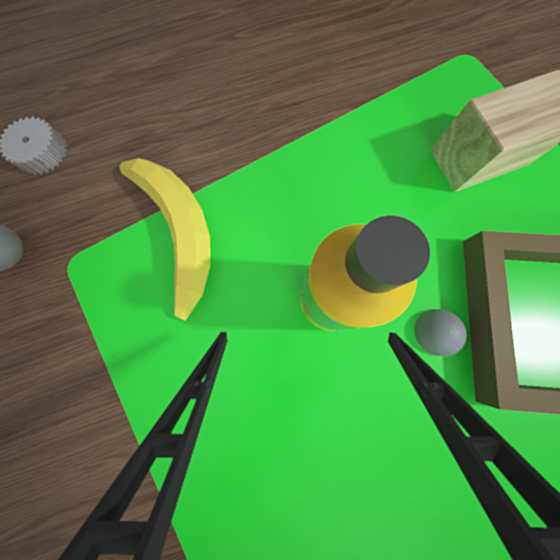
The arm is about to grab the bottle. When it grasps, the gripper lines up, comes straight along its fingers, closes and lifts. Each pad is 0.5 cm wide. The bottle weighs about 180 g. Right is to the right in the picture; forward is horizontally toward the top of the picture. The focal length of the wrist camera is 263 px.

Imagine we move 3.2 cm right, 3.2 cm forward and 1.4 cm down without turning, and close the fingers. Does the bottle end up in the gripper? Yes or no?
Yes
